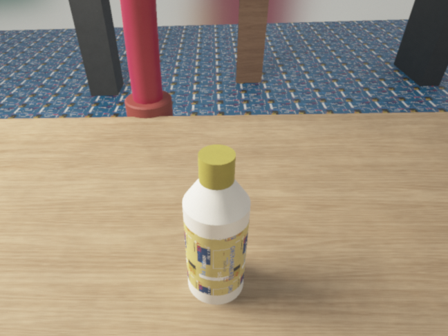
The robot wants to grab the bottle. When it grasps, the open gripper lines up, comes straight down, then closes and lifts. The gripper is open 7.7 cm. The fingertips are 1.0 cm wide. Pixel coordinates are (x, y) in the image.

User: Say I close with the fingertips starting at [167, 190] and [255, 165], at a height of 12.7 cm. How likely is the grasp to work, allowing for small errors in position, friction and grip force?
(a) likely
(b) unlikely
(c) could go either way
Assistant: a
